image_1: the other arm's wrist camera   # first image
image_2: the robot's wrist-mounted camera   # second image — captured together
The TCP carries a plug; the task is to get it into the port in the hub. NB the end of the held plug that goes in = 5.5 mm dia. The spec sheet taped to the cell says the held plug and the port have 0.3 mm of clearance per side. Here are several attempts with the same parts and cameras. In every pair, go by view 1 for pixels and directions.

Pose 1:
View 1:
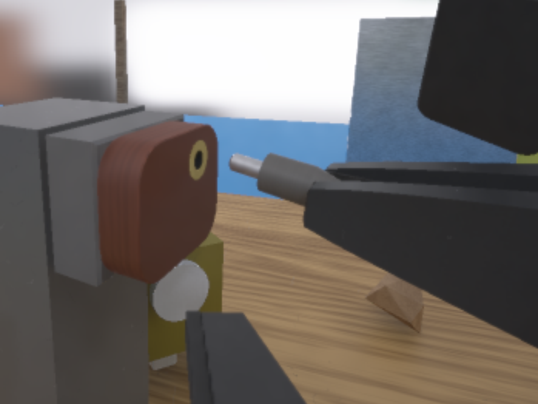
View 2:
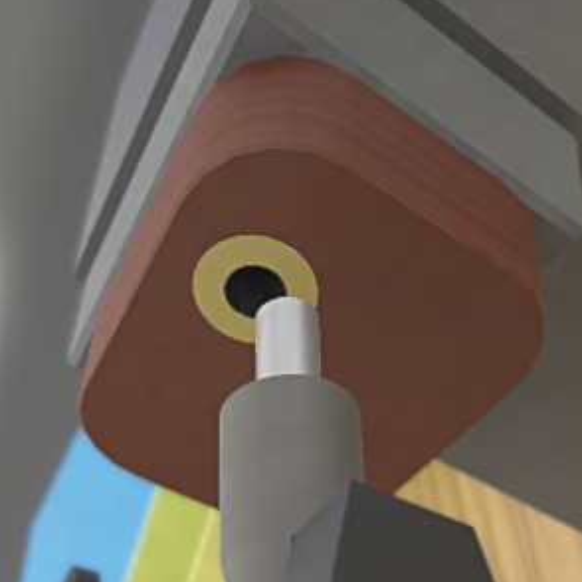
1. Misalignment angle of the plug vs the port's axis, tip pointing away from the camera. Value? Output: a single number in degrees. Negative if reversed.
+2

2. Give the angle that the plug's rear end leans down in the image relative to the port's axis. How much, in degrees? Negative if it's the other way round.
+9

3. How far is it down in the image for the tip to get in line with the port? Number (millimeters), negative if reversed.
+1.1

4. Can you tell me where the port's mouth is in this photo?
[198, 160]

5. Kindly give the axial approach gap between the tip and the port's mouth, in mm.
8.3 mm

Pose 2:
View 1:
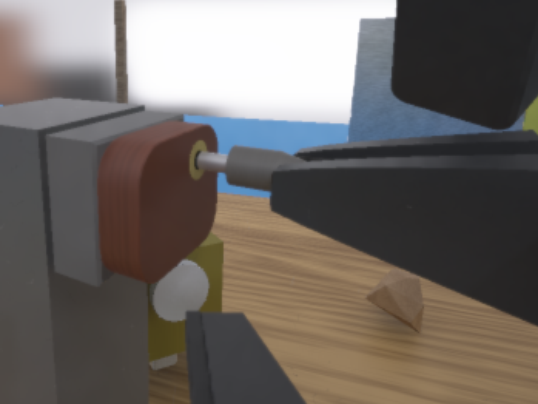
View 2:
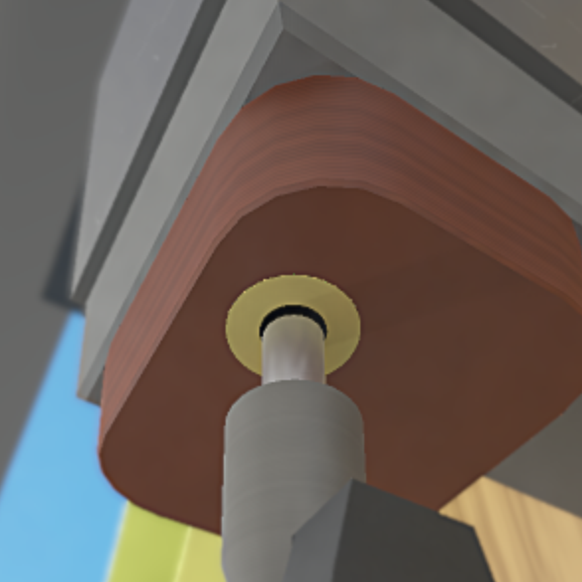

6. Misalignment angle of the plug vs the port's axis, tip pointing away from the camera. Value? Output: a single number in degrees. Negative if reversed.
0

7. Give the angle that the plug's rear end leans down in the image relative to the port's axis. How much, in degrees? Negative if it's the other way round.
0

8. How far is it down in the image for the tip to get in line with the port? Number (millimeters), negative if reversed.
0.0

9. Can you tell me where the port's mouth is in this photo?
[198, 160]

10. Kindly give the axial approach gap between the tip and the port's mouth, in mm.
0.1 mm

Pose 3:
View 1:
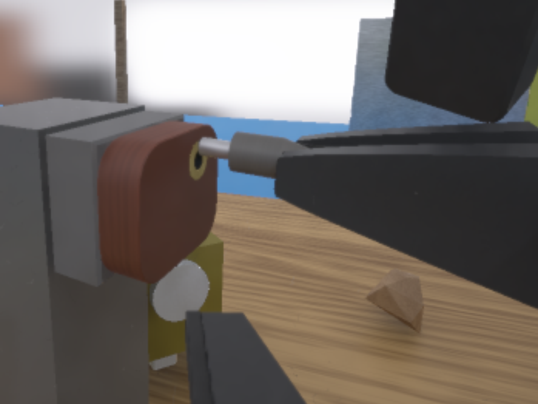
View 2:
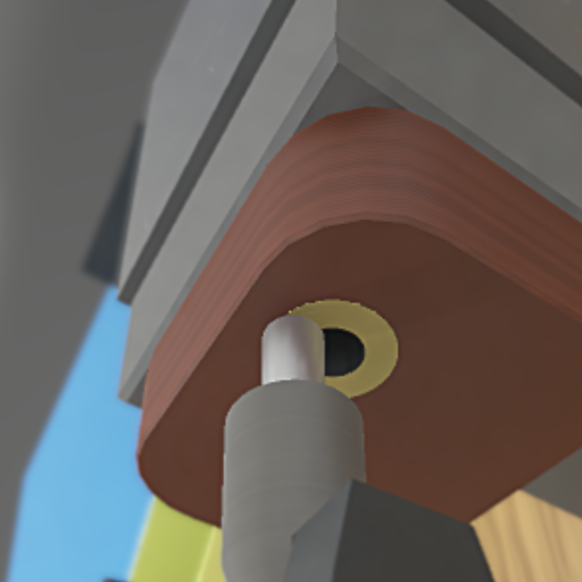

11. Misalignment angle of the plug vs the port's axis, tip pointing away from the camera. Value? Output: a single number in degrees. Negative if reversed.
-3

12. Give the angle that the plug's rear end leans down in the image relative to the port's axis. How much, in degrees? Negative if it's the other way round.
+1

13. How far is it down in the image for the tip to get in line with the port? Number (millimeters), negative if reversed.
+4.3

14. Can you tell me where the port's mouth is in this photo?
[198, 160]

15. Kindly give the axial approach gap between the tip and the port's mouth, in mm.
0.3 mm
